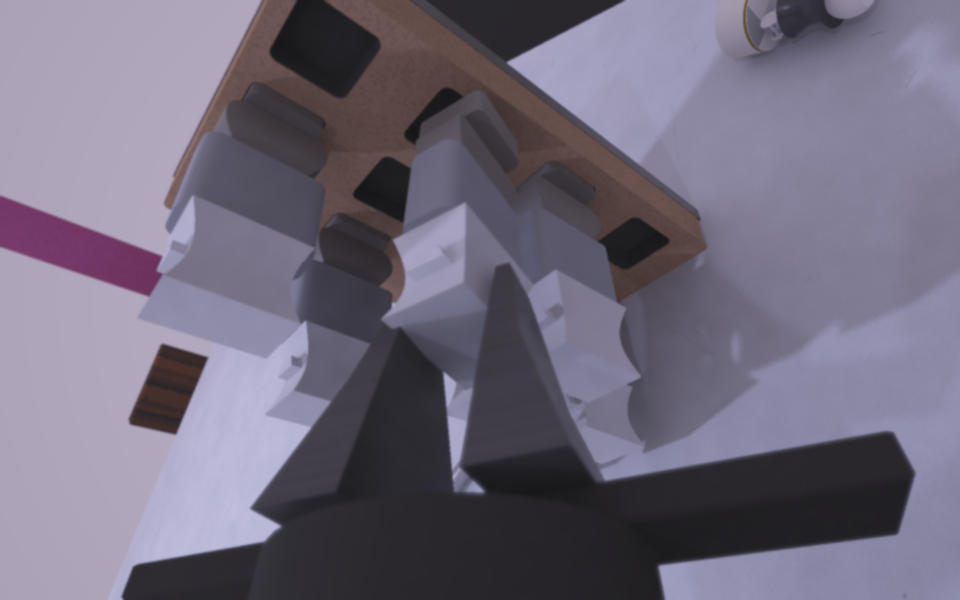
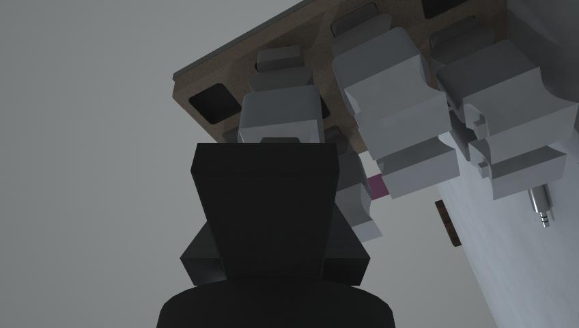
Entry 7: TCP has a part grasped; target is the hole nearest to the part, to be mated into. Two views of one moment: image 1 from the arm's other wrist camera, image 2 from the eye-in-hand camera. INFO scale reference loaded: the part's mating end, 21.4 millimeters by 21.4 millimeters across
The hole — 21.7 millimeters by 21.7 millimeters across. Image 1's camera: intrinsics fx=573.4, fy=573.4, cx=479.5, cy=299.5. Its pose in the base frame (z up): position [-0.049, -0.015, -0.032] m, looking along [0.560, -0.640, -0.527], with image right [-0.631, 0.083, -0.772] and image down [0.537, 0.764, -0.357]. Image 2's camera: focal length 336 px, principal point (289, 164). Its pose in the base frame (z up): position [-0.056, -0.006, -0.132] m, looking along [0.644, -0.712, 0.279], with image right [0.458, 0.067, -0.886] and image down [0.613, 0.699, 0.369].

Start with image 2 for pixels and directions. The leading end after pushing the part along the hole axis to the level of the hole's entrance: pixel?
(282, 62)
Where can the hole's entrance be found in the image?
(282, 71)
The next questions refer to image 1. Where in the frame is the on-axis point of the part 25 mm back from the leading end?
(468, 185)
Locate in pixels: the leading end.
(469, 133)
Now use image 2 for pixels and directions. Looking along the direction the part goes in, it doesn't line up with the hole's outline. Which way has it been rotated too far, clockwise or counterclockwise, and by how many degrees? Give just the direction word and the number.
clockwise 18
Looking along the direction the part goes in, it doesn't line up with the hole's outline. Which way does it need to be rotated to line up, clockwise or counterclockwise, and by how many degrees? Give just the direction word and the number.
counterclockwise 18
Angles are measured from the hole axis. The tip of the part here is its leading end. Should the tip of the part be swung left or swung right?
It should be swung left.
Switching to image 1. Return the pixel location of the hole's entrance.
(452, 131)
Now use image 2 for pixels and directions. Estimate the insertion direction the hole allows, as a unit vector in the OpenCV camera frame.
[-0.10, -0.75, 0.66]
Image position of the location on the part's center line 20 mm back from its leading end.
(282, 90)
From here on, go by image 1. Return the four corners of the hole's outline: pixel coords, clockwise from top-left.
(445, 85), (504, 126), (459, 170), (401, 136)
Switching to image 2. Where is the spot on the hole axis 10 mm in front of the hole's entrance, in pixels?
(284, 82)
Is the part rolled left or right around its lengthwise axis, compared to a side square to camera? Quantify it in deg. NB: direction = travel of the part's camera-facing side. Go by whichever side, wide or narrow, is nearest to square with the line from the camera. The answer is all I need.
11 degrees left
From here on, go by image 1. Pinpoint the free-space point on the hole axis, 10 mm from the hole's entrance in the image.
(452, 153)
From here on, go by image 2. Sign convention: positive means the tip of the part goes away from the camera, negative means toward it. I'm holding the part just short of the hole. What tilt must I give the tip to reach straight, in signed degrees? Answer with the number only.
-2
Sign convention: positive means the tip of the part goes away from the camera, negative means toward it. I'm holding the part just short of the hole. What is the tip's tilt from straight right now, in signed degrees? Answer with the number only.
2
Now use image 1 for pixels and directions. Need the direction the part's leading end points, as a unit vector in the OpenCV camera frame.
[0.00, -0.74, 0.67]
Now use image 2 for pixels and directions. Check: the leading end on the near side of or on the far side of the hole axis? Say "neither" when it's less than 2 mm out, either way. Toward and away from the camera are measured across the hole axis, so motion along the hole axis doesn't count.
Near side
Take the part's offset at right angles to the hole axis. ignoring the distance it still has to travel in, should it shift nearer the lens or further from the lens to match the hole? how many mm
further from the lens, 5.2 mm
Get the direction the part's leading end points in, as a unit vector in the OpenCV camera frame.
[0.00, -0.74, 0.67]
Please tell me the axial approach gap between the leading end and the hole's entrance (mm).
3.9
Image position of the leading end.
(283, 66)
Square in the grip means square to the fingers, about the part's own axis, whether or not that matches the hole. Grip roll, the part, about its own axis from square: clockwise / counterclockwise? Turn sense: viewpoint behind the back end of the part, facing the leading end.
Counterclockwise
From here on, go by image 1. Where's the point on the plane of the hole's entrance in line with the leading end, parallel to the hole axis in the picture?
(469, 125)
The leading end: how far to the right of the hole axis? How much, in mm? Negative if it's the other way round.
4.8
